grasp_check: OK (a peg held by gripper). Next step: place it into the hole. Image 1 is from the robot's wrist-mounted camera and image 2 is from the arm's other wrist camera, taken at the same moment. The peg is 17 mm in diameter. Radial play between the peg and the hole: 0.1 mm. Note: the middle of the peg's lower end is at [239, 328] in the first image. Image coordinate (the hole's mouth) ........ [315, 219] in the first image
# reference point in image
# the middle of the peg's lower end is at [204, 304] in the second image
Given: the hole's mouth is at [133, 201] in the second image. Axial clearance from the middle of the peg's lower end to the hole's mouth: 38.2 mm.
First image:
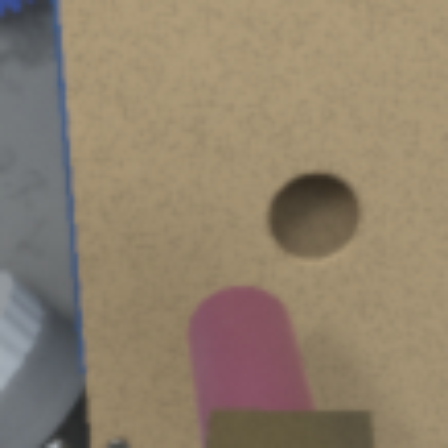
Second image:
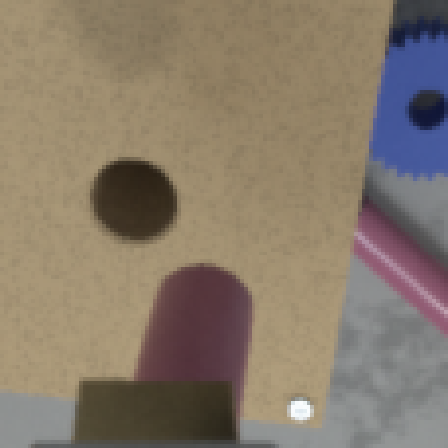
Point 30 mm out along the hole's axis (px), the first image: [342, 296]
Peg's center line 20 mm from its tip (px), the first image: [253, 396]
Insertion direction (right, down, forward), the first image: [-0.19, -0.60, 0.78]
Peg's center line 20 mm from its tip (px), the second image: [191, 368]
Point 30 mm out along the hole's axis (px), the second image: [106, 274]
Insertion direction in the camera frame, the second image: [0.09, -0.60, 0.79]
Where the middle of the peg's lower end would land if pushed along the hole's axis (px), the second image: [224, 207]
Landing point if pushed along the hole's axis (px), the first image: [219, 224]
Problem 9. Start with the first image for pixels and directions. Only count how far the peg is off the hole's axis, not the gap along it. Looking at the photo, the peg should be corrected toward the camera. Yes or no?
No
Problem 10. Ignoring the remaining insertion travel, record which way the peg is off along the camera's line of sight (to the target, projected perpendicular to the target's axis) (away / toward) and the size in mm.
Toward, 4.1 mm
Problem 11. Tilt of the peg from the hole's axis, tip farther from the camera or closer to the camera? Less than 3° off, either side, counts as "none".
none
